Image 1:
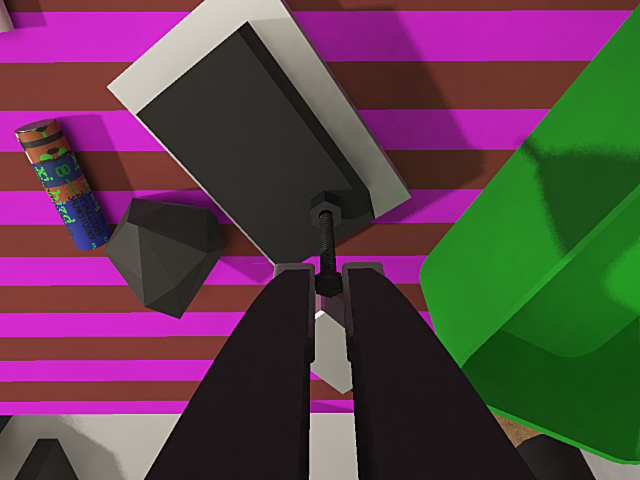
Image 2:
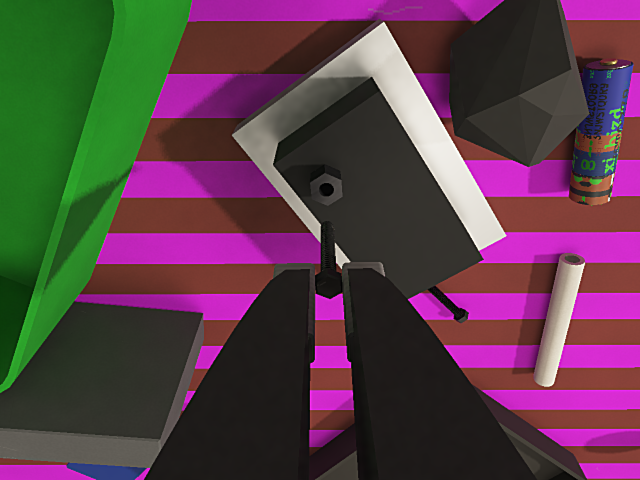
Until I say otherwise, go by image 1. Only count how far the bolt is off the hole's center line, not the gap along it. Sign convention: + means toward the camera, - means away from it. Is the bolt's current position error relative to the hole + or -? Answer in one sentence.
The error is +.
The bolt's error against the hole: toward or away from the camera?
Toward
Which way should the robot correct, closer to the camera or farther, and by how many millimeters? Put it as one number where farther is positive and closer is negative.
+6.1 mm
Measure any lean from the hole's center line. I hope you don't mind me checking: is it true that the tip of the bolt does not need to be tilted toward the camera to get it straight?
Yes
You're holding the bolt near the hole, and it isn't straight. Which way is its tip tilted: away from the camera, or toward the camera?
toward
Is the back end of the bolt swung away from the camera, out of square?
Yes
